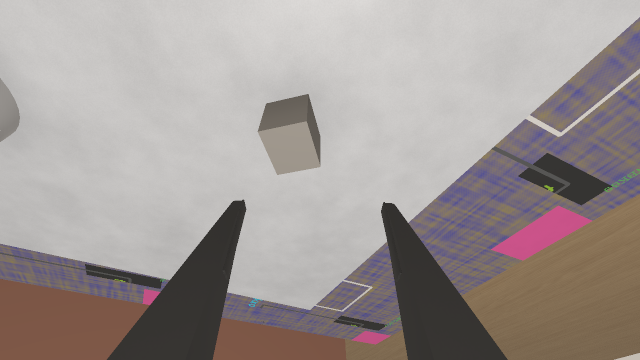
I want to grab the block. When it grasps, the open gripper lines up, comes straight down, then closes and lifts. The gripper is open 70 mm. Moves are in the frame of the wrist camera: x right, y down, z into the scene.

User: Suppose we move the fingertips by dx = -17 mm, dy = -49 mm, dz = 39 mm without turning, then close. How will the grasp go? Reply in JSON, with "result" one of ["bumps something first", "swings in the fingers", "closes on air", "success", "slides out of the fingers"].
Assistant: {"result": "success"}

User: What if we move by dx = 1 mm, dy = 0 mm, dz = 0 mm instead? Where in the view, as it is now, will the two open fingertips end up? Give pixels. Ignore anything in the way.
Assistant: (246, 204) and (383, 206)

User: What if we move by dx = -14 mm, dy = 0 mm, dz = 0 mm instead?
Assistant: (218, 204) and (355, 206)

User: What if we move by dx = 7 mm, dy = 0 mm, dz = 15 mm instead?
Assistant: (265, 201) and (388, 204)

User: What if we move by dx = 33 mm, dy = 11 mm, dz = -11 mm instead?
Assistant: (309, 230) and (456, 233)

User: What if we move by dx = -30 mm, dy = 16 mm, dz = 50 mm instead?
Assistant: (221, 220) and (323, 222)

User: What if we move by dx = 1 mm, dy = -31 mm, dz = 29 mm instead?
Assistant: (258, 150) and (372, 152)

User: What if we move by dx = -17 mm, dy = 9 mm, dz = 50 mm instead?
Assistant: (239, 211) and (341, 213)
